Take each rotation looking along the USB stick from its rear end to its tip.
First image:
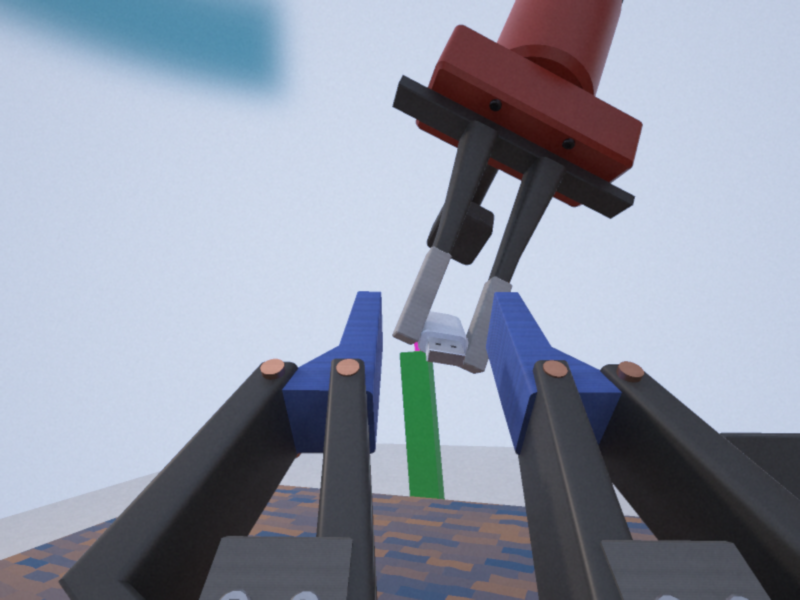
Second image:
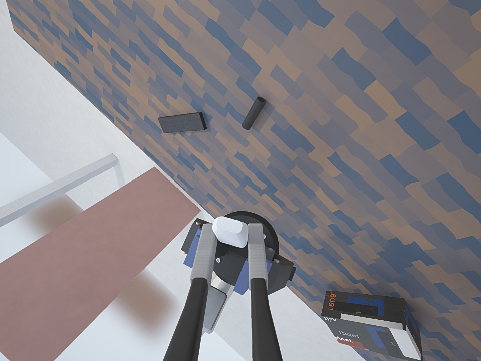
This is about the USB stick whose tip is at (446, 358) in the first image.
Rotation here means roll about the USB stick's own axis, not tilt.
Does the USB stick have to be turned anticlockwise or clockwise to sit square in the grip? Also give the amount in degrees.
anticlockwise, 16°

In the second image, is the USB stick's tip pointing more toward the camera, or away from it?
away

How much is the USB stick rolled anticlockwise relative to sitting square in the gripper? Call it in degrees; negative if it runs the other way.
-16

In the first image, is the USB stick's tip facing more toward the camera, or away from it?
toward
